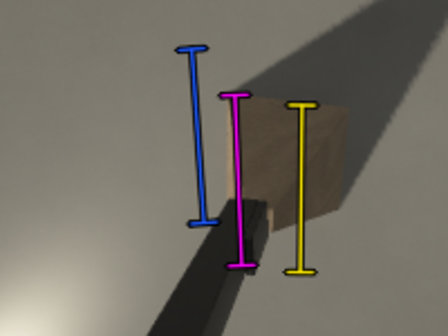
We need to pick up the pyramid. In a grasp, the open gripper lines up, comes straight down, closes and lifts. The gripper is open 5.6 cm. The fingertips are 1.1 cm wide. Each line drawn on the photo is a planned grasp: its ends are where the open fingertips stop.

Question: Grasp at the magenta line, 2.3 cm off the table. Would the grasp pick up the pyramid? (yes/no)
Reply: yes
